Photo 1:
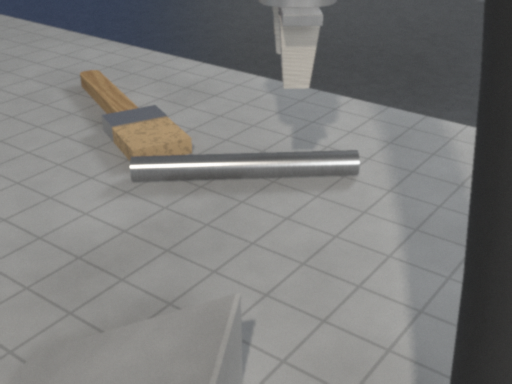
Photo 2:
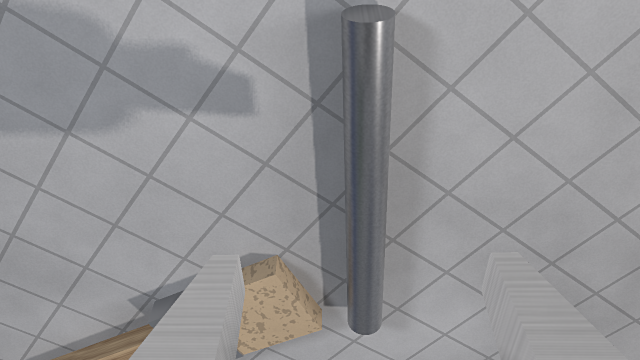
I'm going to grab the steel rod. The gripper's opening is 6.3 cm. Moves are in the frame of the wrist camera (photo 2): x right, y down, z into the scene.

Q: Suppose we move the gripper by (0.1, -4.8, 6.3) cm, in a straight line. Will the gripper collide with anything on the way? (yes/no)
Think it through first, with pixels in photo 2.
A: Path of the gripper's tip: (363, 271) to (351, 117)
Height above the table: 7.3 cm to -0.7 cm
After 7.3 cm, a finger hits the table at (438, 111).
Answer: yes
